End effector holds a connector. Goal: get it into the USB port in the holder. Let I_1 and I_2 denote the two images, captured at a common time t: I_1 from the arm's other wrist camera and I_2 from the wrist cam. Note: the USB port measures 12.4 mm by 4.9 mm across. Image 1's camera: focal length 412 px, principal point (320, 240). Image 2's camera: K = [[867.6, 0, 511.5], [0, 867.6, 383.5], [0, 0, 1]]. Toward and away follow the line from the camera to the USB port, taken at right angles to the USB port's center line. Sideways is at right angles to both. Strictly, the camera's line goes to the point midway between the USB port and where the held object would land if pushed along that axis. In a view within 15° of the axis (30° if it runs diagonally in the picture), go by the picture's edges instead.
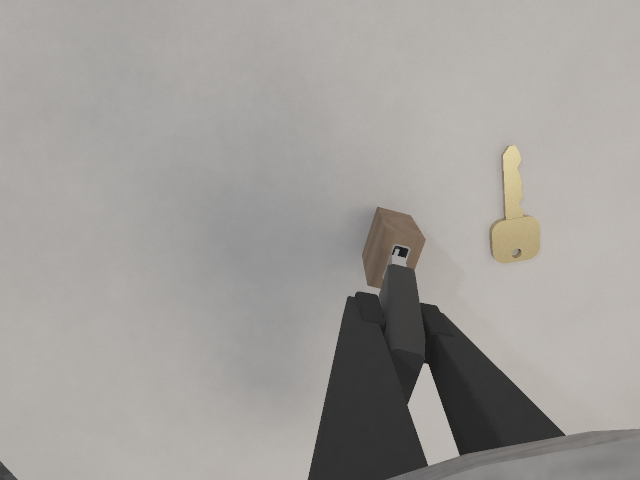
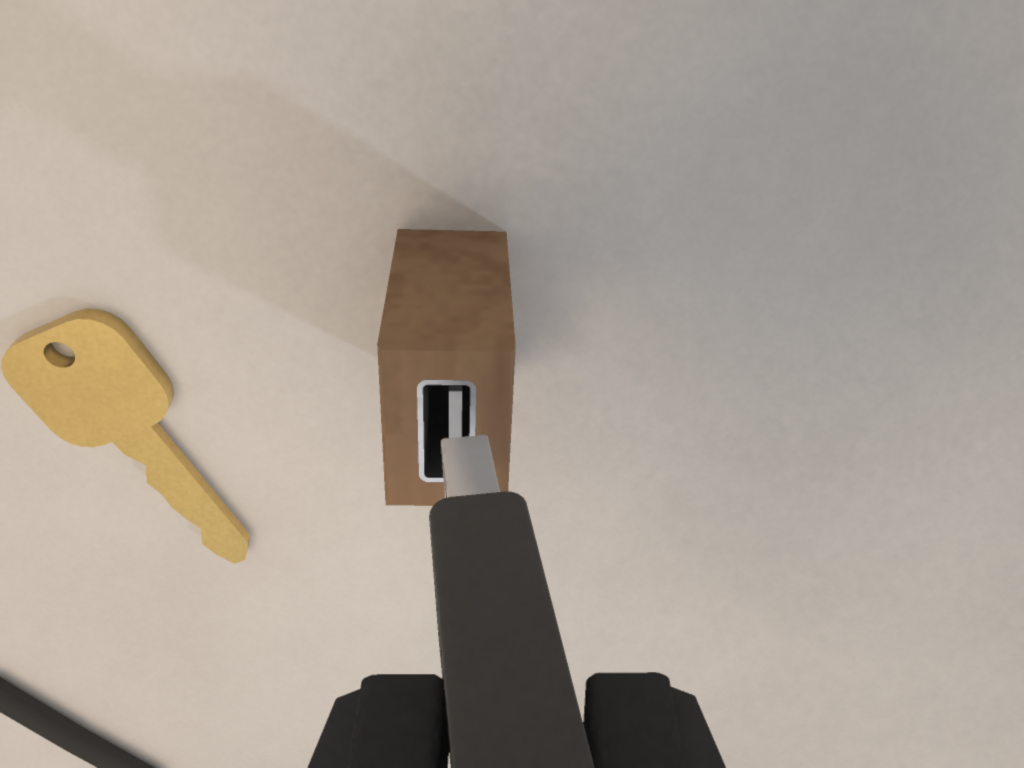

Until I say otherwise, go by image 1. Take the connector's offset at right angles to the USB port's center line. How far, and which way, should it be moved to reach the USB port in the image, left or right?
1.8 mm right
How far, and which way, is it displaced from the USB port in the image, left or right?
1.8 mm left
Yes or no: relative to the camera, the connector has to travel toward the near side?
No
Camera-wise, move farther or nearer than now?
Farther
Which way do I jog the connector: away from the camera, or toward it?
away
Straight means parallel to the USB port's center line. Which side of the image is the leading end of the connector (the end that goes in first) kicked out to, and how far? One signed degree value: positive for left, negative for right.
-7°
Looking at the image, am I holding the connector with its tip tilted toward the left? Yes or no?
No
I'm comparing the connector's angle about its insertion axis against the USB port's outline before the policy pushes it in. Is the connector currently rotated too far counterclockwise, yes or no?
Yes.
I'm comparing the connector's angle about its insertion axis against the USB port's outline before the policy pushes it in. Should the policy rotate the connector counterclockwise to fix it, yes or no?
No.
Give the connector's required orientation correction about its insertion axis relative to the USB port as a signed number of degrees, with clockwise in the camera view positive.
3°
